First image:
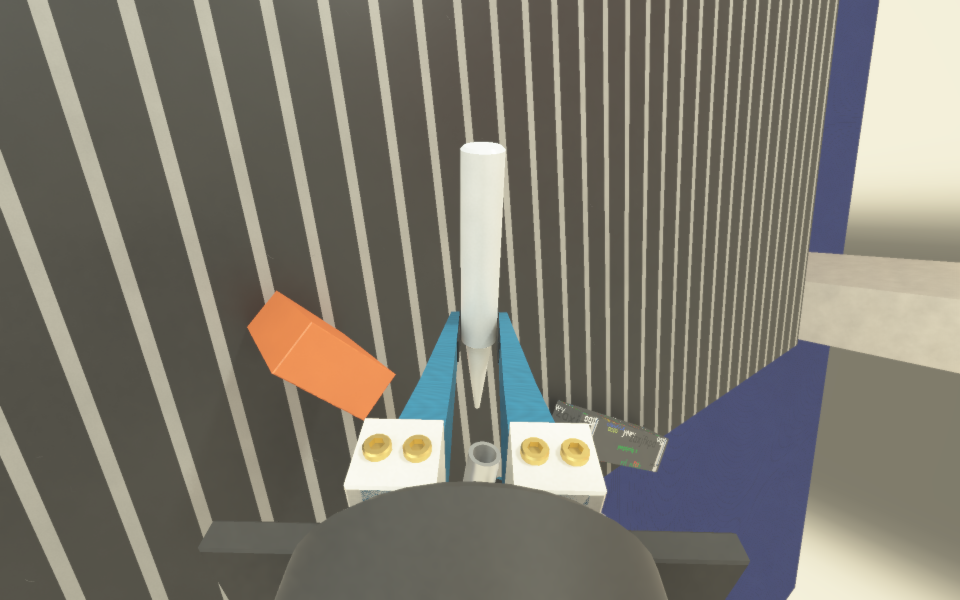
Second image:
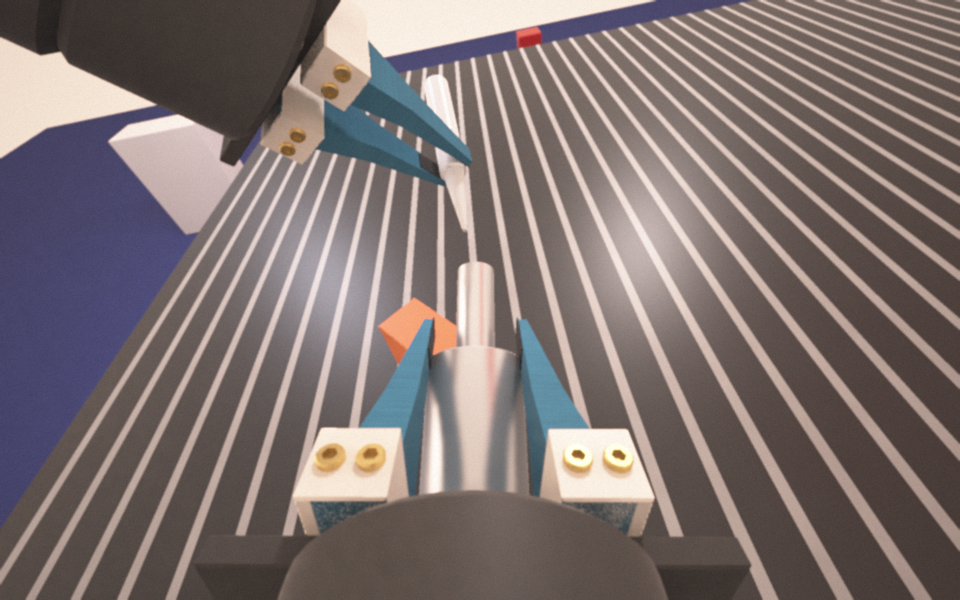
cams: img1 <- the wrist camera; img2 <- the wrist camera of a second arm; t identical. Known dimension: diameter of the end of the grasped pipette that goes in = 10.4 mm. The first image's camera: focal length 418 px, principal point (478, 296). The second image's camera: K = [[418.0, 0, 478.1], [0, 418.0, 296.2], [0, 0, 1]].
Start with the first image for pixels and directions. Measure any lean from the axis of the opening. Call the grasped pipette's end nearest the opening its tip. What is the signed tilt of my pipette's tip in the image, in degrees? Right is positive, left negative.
6°
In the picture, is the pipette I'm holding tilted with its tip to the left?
No
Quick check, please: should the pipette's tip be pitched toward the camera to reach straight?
Yes
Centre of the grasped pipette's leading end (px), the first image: (477, 406)
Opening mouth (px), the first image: (484, 453)
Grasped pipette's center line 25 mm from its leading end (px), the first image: (478, 361)
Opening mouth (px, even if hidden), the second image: (475, 271)
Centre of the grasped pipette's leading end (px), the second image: (465, 230)
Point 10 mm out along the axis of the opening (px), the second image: (476, 251)
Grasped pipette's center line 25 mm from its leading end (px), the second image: (456, 189)
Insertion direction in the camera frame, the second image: [0.00, 0.88, -0.48]
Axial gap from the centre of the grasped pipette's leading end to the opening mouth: 25.4 mm
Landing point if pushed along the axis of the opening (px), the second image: (464, 278)
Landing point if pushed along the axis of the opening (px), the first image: (468, 451)
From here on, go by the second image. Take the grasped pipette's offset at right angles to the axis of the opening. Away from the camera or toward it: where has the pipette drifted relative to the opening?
Away from it
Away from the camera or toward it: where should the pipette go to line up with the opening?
Toward it
